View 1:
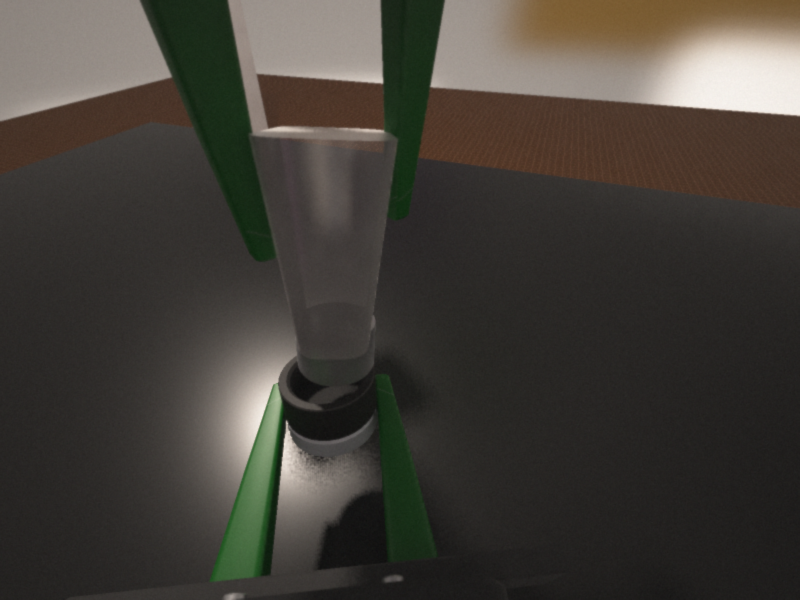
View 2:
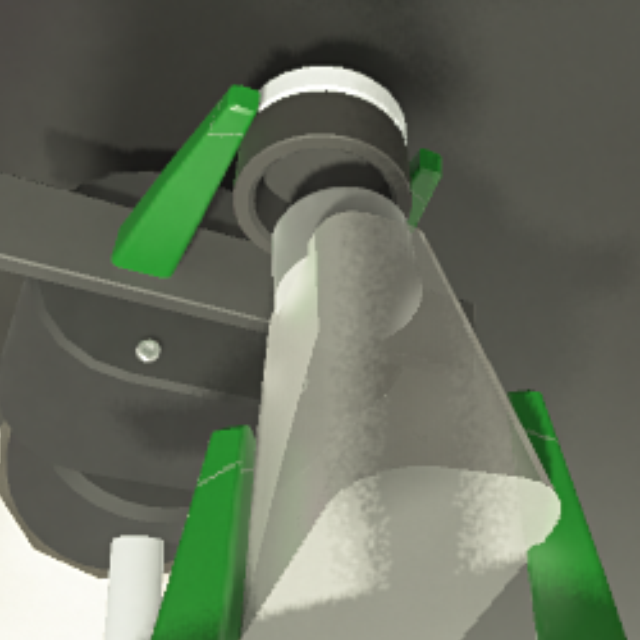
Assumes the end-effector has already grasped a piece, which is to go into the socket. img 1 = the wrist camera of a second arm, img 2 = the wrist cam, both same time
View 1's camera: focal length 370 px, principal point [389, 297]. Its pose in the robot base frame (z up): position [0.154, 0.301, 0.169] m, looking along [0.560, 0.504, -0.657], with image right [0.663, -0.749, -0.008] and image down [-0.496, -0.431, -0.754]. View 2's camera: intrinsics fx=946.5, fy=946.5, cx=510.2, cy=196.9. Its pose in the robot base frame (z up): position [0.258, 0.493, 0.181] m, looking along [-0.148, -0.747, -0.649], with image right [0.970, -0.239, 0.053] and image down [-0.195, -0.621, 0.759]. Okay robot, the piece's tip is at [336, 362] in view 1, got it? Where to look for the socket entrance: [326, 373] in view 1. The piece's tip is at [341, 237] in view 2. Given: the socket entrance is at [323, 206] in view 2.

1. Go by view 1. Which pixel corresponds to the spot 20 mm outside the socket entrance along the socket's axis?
[319, 325]
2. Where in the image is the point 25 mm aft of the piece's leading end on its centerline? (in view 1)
[334, 295]
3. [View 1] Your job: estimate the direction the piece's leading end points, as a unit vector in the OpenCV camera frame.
[-0.04, 0.89, 0.45]
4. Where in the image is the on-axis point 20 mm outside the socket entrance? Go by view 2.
[321, 282]
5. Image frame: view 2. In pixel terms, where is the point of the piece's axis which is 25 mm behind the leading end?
[355, 336]
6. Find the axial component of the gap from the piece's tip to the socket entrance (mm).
5.7 mm
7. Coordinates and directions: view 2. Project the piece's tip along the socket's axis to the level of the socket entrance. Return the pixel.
[341, 217]
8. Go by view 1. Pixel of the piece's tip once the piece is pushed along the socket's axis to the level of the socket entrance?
[338, 375]
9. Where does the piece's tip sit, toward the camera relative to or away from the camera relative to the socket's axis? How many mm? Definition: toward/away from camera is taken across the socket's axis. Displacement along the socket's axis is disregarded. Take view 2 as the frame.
Away, 2.7 mm
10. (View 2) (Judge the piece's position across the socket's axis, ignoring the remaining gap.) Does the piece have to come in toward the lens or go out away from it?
in
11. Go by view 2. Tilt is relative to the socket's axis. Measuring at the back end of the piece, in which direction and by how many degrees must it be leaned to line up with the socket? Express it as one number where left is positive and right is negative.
+6°
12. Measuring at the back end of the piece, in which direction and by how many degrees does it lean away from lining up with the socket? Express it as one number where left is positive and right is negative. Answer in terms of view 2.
-6°
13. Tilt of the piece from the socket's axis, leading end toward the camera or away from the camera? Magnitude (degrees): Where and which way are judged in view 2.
Away, 2°
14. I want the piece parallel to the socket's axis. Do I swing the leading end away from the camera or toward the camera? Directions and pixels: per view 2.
Toward
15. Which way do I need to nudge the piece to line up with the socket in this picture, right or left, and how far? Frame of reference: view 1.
Left, 3.7 mm
